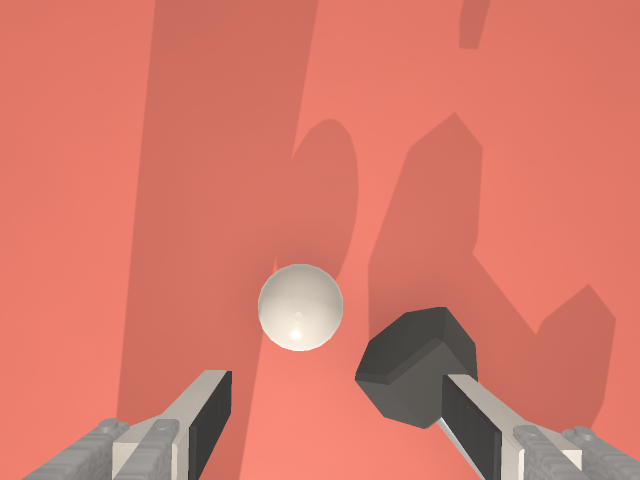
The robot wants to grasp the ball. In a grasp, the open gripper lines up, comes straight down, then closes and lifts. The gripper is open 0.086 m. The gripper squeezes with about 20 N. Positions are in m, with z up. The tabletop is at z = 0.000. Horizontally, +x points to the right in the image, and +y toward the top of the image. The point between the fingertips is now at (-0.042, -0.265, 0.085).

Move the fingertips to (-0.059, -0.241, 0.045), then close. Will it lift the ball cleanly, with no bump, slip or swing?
No

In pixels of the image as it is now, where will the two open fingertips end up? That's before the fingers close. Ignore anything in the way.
(221, 311) and (381, 315)

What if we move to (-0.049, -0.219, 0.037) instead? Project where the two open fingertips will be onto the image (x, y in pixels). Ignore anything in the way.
(242, 268) and (396, 272)

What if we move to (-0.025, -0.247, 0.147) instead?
(238, 449) and (632, 455)

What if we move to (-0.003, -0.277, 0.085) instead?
(327, 420) and (535, 424)

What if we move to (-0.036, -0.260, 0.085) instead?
(246, 381) and (456, 384)

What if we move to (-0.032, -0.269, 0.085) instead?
(258, 401) and (467, 404)
